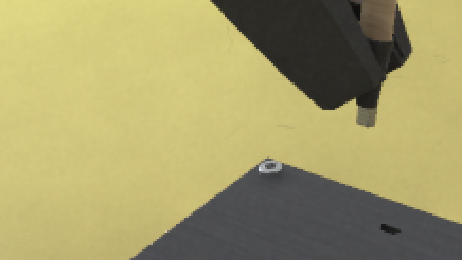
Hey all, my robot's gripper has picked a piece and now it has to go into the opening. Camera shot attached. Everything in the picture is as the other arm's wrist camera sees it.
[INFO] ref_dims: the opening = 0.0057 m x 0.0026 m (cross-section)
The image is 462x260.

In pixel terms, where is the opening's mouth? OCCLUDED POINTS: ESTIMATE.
[389, 229]

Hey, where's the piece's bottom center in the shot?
[363, 124]

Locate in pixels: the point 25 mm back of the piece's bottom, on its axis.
[376, 24]

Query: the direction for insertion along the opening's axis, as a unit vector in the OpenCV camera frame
[0.08, 0.85, 0.52]

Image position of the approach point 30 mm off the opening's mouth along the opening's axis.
[388, 124]

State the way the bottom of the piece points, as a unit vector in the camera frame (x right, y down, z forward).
[-0.06, 0.88, 0.47]

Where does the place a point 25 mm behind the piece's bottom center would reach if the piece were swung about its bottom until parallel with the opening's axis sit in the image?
[361, 27]

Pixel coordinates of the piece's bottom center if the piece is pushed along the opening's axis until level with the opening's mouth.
[366, 220]

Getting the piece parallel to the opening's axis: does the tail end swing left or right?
left

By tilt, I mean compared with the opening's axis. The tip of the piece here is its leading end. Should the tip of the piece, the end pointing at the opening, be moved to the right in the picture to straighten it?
Yes

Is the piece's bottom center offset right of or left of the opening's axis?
left

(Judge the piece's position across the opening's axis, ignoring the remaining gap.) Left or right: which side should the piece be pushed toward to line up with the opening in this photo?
right

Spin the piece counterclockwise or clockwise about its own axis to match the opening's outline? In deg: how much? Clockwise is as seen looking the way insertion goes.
Can't tell exactly from this view: somewhere between 21° clockwise and 20° counterclockwise. A closer look or another angle would help.

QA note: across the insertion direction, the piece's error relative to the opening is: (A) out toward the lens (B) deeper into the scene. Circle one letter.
B

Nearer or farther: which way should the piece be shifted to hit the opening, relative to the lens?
Nearer
